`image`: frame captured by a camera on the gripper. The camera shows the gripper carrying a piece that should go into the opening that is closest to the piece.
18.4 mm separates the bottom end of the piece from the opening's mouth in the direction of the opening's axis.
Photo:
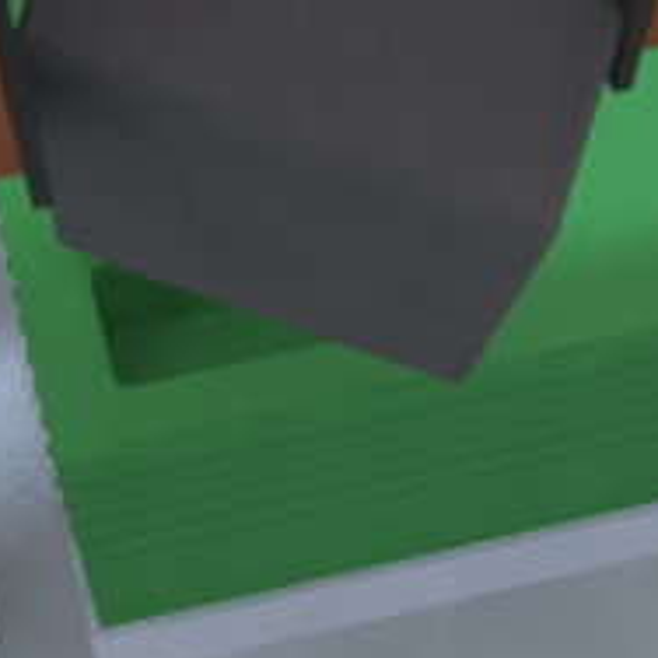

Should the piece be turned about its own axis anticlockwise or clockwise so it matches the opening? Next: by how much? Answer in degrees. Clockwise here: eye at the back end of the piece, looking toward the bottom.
Anticlockwise, 31.2 degrees
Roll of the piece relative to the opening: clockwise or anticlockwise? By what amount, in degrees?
Clockwise, 31.2 degrees
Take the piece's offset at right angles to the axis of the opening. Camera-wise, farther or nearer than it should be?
Nearer
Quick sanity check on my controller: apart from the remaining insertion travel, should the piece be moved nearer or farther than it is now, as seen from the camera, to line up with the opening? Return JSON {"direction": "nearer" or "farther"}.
{"direction": "farther"}
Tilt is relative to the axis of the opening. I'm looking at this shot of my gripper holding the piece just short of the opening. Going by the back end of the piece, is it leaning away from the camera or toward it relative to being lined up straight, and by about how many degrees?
Toward the camera, 27.6°
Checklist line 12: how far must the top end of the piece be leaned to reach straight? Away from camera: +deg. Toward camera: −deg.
27.6°
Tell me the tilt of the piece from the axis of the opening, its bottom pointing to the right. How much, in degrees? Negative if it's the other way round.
-5.5
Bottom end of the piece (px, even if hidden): (290, 227)
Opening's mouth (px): (280, 275)
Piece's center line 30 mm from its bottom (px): (320, 55)
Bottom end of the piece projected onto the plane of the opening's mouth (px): (297, 370)
